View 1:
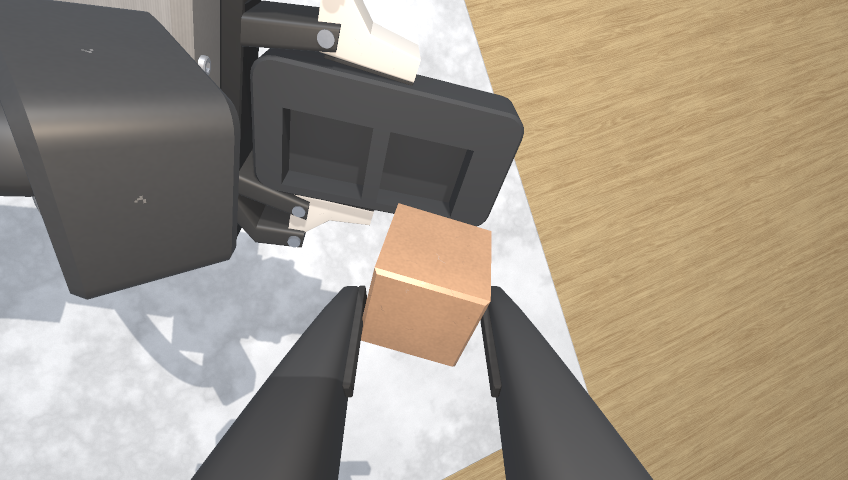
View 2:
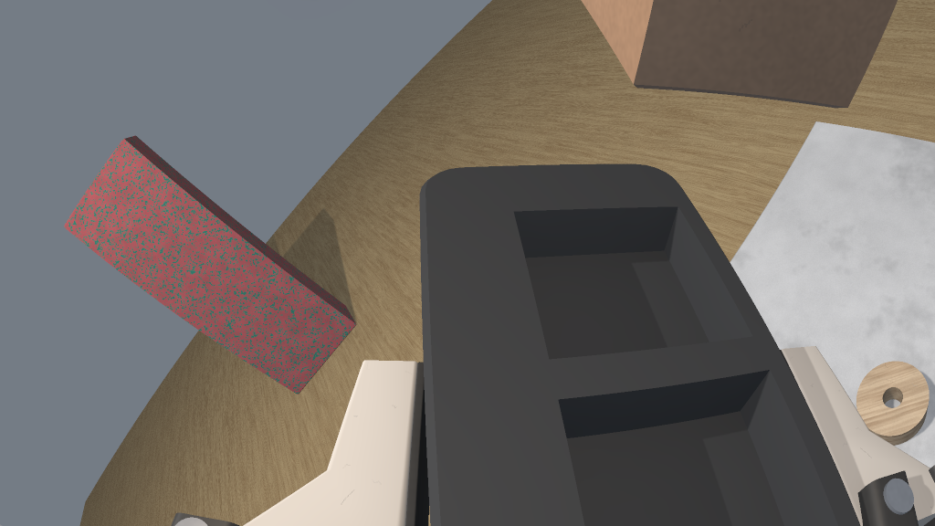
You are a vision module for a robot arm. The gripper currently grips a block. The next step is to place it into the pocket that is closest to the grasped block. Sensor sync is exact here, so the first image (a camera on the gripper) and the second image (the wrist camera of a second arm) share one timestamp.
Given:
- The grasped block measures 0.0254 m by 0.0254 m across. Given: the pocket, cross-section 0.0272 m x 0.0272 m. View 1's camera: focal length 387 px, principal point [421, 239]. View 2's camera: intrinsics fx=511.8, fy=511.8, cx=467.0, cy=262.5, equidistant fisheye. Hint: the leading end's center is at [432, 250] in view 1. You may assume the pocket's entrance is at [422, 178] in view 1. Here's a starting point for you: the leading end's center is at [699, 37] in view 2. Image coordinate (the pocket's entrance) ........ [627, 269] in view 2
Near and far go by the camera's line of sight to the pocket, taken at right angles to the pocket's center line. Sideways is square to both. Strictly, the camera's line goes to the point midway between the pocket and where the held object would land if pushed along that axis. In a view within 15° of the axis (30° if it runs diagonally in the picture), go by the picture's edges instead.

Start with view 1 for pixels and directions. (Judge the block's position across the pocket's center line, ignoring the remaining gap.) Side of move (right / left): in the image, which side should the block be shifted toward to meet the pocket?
Left
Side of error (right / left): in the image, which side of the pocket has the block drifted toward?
Right
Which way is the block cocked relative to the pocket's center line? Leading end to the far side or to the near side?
Far side
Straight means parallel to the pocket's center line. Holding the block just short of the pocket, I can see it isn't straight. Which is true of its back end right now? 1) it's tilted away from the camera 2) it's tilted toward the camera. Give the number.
2
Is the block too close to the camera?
No.
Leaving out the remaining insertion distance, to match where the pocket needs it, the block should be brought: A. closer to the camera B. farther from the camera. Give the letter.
A
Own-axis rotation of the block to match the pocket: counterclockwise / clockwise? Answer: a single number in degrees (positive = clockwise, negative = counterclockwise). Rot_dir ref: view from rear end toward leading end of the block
-1
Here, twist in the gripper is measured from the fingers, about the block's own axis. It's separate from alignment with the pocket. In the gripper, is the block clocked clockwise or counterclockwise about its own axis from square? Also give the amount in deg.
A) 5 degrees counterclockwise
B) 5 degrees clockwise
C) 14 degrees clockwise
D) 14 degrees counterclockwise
C
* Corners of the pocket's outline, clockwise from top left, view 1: [390, 132], [474, 150], [450, 217], [376, 202]
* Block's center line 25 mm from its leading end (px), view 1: [419, 318]
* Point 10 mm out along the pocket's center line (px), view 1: [422, 194]
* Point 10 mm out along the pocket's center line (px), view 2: [643, 209]
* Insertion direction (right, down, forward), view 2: [0.00, 0.73, 0.68]
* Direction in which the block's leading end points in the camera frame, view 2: [-0.02, 0.62, 0.78]
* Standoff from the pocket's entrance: 31 mm
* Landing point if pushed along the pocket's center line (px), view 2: [646, 248]
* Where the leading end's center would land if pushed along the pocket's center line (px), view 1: [430, 191]
